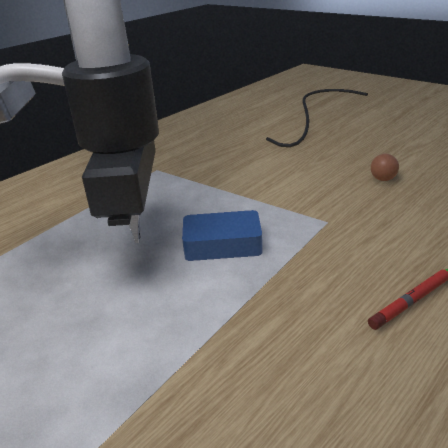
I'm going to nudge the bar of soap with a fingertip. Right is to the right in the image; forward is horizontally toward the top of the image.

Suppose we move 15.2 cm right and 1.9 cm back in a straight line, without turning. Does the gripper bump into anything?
Yes
